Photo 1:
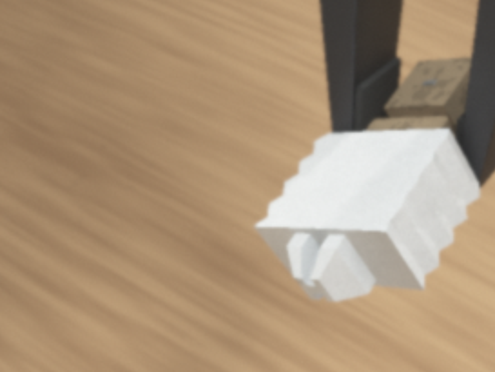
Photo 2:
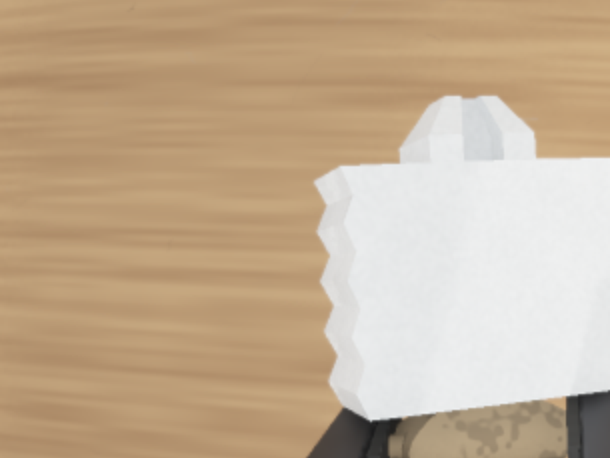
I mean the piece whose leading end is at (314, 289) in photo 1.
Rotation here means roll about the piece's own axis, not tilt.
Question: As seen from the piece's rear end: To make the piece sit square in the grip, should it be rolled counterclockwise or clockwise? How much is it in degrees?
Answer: Counterclockwise, 25.0°

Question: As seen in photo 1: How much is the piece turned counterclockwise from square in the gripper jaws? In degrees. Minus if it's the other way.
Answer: 25.0

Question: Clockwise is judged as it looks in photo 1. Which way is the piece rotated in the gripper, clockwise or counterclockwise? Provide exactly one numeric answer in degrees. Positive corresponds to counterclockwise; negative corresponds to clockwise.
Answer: 25.0
